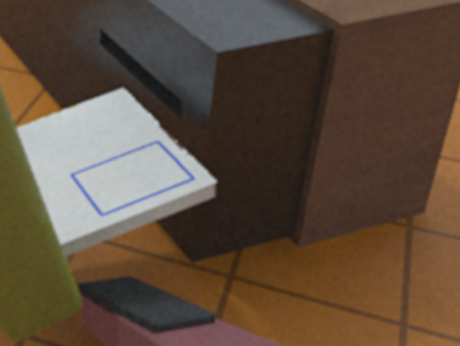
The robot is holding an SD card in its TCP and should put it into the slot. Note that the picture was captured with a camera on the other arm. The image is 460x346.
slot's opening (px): (137, 70)
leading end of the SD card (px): (167, 136)
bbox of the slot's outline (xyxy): [99, 28, 182, 119]
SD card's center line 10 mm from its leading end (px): (98, 163)
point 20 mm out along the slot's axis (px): (9, 95)
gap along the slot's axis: 3 mm
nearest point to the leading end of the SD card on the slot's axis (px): (115, 74)

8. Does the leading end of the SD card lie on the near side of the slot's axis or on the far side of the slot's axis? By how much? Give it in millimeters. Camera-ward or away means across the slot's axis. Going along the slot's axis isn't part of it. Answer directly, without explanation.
near side, 11 mm

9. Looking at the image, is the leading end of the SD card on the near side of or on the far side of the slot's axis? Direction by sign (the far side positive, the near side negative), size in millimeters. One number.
-11

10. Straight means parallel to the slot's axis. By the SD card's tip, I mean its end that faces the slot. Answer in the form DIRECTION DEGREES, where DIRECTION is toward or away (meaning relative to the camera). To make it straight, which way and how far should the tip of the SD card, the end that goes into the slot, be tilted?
away 6

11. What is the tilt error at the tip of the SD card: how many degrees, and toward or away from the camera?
6° toward the camera

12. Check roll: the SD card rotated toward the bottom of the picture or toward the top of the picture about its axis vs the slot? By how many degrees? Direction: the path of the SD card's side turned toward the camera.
0 degrees

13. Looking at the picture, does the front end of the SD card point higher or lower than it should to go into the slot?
higher
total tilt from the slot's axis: 10 degrees
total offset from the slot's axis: 15 mm
